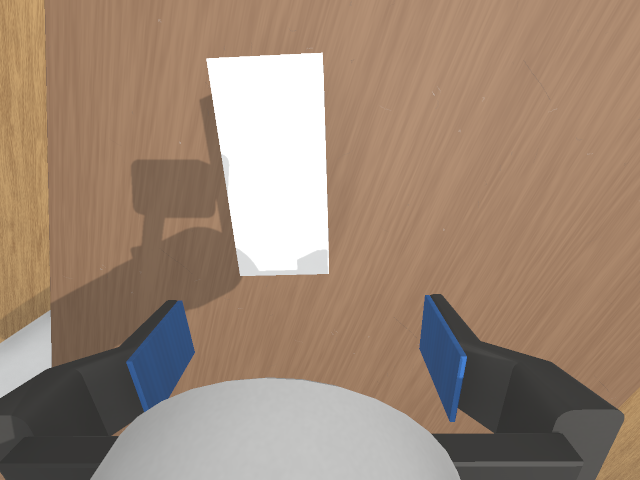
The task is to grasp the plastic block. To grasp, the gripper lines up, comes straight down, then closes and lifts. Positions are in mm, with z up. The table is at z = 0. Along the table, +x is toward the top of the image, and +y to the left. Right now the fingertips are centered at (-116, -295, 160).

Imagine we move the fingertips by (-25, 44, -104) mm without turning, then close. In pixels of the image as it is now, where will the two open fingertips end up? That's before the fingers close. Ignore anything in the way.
(197, 262) and (311, 259)

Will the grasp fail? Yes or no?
Yes
